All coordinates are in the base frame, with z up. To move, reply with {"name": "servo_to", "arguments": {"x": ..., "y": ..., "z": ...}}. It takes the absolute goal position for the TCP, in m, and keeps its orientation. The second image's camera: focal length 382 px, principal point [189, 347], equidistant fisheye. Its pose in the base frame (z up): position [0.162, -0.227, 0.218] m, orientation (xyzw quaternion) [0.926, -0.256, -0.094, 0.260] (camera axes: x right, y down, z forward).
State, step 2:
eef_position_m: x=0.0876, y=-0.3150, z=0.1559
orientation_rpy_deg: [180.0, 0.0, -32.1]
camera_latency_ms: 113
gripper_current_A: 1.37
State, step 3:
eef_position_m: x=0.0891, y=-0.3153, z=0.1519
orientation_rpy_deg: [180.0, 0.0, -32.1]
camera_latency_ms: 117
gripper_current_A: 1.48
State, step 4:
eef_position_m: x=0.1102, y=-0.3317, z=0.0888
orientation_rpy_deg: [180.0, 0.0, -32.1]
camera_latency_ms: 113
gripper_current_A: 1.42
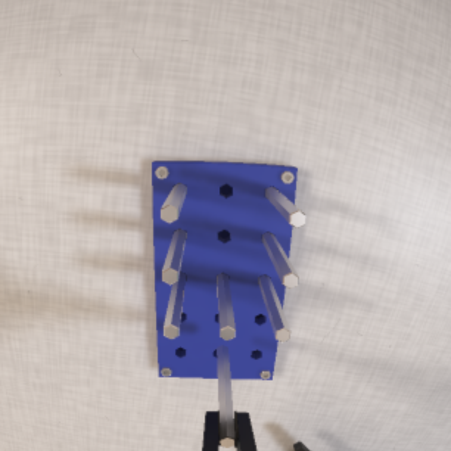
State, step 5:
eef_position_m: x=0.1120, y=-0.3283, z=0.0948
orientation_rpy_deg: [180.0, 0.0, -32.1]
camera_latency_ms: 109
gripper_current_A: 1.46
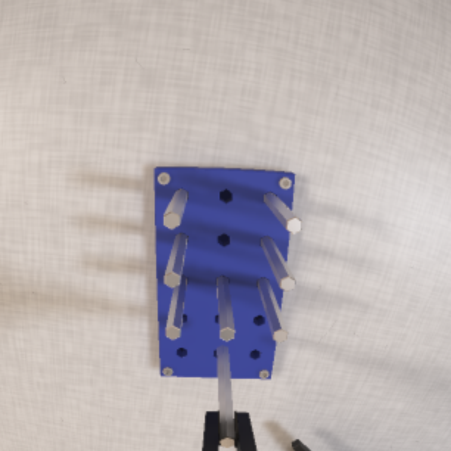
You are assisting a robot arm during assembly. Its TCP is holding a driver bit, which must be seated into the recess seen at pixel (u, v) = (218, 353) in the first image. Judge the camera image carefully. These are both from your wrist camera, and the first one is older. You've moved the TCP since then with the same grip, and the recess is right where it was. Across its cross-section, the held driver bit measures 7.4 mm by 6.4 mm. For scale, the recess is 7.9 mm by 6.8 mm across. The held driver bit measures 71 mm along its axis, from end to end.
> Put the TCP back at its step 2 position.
{"name": "servo_to", "arguments": {"x": 0.0876, "y": -0.3150, "z": 0.1559}}
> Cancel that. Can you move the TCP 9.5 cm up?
{"name": "servo_to", "arguments": {"x": 0.1120, "y": -0.3283, "z": 0.1898}}
